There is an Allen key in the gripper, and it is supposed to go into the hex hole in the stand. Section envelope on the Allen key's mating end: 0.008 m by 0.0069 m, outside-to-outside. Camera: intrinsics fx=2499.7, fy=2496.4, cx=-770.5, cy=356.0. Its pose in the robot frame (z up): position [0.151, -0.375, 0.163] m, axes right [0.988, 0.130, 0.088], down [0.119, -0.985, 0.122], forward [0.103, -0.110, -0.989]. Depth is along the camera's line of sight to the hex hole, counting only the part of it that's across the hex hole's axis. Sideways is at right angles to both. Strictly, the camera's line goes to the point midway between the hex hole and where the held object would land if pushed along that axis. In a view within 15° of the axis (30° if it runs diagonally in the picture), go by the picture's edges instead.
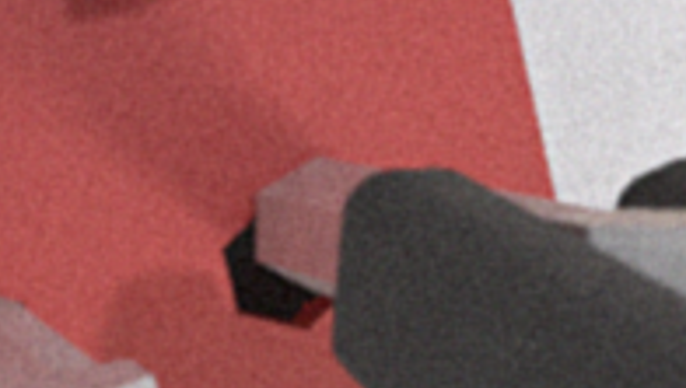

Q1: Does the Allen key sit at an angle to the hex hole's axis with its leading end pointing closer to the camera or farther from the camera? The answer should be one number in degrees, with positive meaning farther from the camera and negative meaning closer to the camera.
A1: -1

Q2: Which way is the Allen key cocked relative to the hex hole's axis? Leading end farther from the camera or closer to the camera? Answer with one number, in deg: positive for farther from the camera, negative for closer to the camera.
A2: -1

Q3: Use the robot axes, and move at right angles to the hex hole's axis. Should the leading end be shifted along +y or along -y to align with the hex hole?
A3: -y

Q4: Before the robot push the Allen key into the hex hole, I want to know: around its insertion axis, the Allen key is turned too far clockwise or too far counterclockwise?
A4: Too far clockwise

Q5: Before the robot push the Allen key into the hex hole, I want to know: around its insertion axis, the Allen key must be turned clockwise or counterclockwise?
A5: Counterclockwise

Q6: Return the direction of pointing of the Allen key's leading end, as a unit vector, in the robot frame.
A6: [0.15, 0.04, -0.99]

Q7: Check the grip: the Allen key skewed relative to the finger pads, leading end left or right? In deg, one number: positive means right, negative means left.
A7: 0

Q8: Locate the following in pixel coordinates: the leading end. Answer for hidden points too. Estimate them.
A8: [313, 223]

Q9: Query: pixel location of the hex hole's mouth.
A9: [290, 265]

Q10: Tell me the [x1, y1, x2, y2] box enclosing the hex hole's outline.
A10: [222, 200, 358, 329]

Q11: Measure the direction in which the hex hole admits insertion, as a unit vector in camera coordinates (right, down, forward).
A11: [0.10, -0.18, 0.98]

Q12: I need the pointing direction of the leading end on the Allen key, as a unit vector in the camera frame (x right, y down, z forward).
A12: [0.07, -0.15, 0.99]

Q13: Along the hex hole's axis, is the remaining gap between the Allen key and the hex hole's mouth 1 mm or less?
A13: yes

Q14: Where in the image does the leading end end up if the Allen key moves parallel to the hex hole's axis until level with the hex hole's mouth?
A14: [312, 222]
